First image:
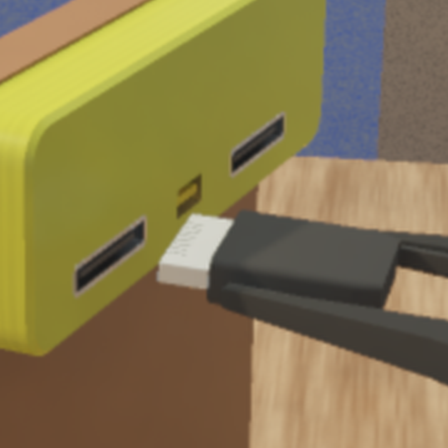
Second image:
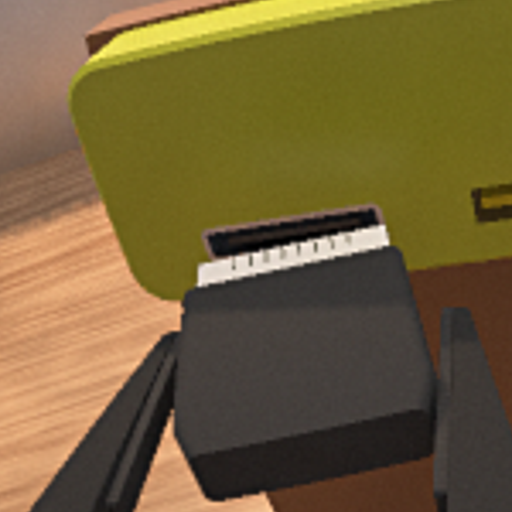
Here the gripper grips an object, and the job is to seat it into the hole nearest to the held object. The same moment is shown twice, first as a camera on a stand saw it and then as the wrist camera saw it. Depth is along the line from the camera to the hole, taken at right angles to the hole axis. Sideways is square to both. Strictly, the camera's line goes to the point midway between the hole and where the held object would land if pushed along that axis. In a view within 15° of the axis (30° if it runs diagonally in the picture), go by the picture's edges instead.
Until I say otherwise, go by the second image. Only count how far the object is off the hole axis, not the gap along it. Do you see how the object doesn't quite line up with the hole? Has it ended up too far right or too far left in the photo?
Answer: It's ended up too far right.
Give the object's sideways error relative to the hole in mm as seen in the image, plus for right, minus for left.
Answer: +2 mm
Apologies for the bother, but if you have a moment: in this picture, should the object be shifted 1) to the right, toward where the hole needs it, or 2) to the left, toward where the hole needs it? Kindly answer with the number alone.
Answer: 2
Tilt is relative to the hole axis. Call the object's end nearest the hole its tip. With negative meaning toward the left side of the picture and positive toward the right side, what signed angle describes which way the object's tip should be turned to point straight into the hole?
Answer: +12°
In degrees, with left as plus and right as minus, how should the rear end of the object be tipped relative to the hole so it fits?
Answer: +12°
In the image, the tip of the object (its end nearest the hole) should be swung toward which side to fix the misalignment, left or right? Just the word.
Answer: right
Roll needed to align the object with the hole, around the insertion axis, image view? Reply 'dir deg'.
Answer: ccw 3
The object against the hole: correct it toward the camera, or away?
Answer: away
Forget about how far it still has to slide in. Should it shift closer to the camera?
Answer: No
